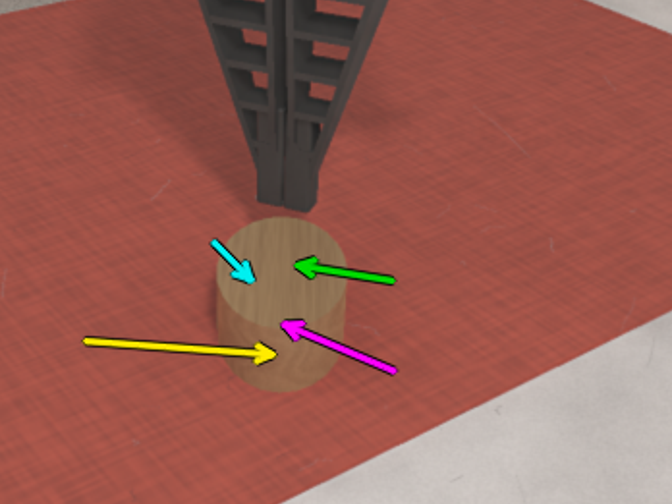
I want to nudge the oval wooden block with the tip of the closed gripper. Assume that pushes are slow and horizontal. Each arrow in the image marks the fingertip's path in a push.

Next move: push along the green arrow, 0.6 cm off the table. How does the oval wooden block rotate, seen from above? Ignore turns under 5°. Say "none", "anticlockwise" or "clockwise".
anticlockwise
